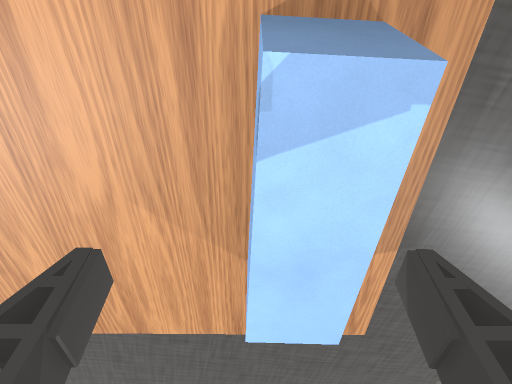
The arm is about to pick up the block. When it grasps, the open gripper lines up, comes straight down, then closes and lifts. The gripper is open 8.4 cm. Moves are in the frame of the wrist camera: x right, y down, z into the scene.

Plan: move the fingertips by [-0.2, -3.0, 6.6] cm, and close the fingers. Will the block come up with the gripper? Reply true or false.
false

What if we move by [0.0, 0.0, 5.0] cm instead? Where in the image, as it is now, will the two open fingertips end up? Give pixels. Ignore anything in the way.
[159, 239] and [350, 240]

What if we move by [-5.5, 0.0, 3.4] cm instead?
[6, 245] and [222, 246]

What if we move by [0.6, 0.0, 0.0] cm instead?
[129, 264] and [421, 266]

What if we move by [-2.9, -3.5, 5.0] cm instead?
[93, 159] and [284, 160]

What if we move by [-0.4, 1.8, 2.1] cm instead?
[123, 302] and [362, 303]

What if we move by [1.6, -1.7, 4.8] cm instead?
[194, 200] and [388, 201]
